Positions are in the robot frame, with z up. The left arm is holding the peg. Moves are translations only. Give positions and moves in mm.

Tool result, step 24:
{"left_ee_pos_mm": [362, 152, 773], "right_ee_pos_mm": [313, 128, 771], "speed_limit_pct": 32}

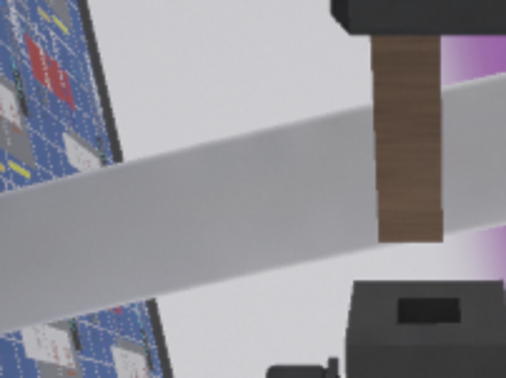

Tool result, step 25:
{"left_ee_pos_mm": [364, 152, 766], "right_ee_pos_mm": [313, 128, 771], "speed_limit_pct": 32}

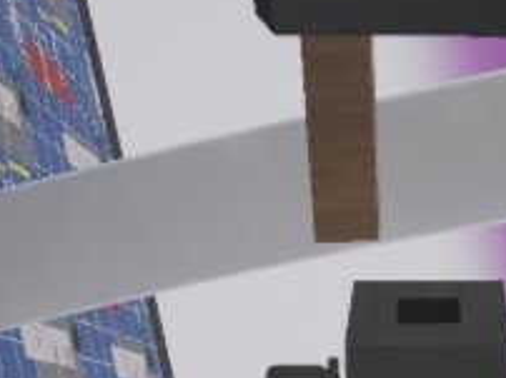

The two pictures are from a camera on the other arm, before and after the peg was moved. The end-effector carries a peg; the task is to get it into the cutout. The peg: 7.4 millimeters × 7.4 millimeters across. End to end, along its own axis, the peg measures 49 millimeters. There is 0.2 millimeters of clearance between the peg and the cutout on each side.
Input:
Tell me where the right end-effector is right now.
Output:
[313, 128, 771]
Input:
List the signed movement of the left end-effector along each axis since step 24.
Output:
[2, 0, -7]
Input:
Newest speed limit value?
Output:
32%
